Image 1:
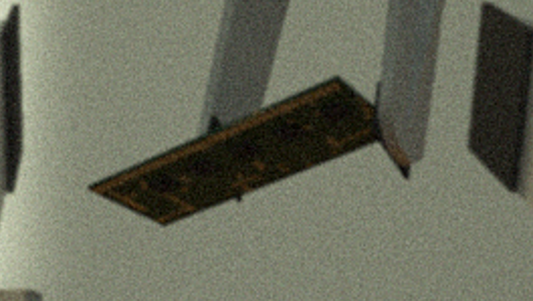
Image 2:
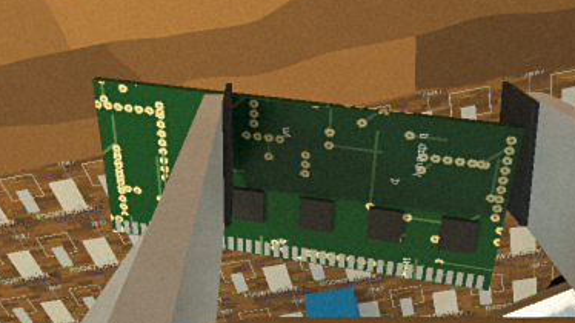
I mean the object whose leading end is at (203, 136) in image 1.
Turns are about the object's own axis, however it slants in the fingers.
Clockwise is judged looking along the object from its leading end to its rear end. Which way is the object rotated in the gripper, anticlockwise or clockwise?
anticlockwise
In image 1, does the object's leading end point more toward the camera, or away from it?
toward
